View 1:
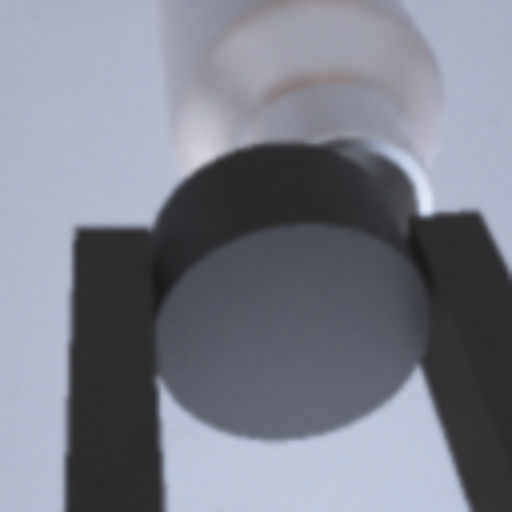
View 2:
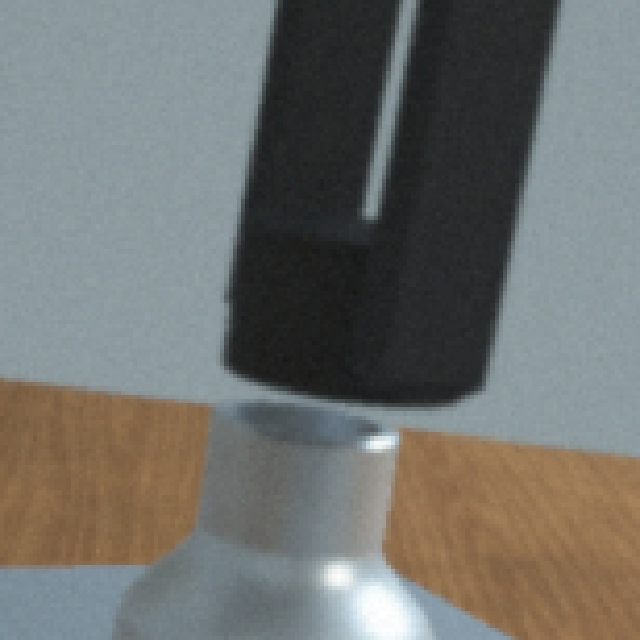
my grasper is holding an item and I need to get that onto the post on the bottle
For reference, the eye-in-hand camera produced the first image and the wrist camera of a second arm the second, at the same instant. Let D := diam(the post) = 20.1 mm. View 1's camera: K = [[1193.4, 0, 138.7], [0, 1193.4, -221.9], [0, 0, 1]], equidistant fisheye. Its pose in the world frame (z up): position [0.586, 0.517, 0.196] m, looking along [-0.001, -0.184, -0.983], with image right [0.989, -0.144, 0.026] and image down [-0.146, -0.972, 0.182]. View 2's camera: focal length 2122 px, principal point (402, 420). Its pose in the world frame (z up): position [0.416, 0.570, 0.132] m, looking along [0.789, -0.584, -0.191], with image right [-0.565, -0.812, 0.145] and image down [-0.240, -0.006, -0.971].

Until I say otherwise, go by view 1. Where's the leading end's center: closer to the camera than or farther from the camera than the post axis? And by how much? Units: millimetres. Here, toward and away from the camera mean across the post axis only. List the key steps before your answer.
View 1: leading end at (273, 248), post at (343, 216)
View 2: leading end at (343, 380), post at (305, 420)
Let g be the gap along the axis, d the offset away from view 1's camera, and s the offset to the right in view 1
s ≈ -7.9 mm
In view 1 it looks 0.7 mm out along the axis: 0.55 g + 0.83 d + 0.05 s = 0.7
In view 2 it looks 4.5 mm out along the axis: 0.98 g + 0.13 d + 0.15 s = 4.5
Solving: g = 6.2 mm, d = -2.8 mm
Final answer: 2.8 mm closer
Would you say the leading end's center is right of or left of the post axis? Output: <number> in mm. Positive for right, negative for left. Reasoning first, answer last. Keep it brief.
Leading end at (273, 248), post at (343, 216)
Gap along the axis ≈ 6.1 mm
Pushed straight on, it lands at (265, 217)
Its miss has a component of 75.0 px left
Scale that way ≈ 9.53 px/mm
Offset = 75.0 / 9.53 = 7.9 mm
Final answer: -7.9
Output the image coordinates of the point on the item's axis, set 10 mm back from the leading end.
(286, 305)
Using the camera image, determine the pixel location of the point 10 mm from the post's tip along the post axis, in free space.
(361, 268)
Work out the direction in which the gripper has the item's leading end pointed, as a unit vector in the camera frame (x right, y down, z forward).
[-0.02, -0.18, 0.98]
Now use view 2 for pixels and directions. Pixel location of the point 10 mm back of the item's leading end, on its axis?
(357, 284)
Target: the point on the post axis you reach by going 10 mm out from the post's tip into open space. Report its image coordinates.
(318, 327)
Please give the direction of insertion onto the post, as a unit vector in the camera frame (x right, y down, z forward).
[-0.14, 0.97, 0.19]
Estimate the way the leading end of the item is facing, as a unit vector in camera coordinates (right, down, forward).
[-0.15, 0.97, 0.19]
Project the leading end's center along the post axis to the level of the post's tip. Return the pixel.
(334, 439)
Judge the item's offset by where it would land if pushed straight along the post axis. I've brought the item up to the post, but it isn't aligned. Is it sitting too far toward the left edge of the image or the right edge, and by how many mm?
The right edge, 3.3 mm
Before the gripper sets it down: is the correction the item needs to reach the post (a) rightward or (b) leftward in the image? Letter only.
b
